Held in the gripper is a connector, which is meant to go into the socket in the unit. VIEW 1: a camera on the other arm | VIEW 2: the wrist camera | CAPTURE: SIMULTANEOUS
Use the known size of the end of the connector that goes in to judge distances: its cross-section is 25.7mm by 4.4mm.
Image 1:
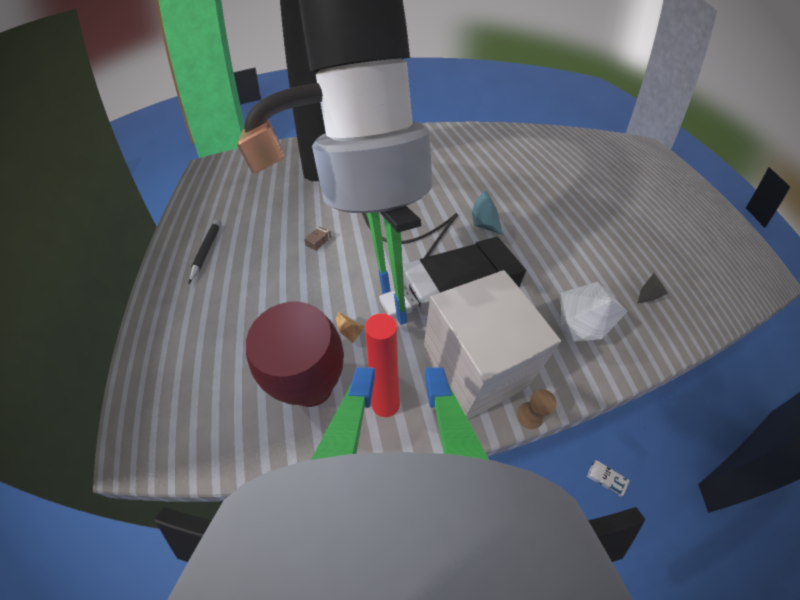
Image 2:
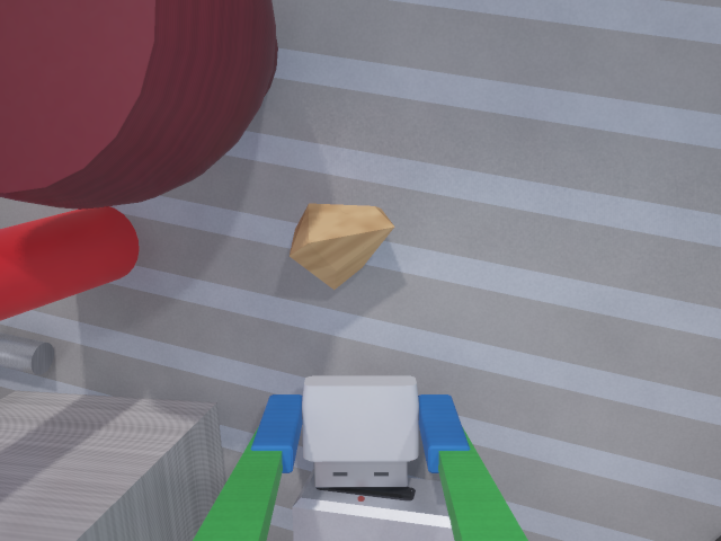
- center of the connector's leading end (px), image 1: (413, 297)
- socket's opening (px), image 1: (414, 295)
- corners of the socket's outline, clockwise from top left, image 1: (409, 284), (420, 303), (420, 307), (409, 287)
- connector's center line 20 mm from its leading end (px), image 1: (394, 303)
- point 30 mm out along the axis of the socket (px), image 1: (385, 304)
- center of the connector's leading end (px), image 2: (360, 483)
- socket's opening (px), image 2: (365, 488)
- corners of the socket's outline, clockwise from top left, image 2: (322, 478), (412, 489), (410, 499), (317, 487)
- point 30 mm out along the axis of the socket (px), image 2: (364, 389)
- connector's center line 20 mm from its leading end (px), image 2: (360, 416)
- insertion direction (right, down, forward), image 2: [0.01, 0.97, 0.23]
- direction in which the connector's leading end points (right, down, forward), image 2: [0.00, 0.98, 0.19]
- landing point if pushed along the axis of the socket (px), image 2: (360, 488)
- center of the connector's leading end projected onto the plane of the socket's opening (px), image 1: (415, 296)
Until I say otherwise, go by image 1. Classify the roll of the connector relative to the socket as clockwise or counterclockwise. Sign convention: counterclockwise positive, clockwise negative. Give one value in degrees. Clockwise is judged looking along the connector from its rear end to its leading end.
12.6
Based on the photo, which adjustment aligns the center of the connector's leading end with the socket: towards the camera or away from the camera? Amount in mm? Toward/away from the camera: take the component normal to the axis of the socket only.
0.7 mm away
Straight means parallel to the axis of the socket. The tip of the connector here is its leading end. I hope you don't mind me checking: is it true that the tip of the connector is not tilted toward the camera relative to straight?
No
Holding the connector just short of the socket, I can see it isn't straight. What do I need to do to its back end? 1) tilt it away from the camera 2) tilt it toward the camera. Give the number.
2
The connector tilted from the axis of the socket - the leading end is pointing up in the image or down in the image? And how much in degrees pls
1.8° up
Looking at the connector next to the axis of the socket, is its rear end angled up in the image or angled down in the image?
down
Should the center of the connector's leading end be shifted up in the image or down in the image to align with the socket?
up
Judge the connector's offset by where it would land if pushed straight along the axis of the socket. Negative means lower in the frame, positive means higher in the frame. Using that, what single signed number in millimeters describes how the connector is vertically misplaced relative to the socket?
-1.0 mm
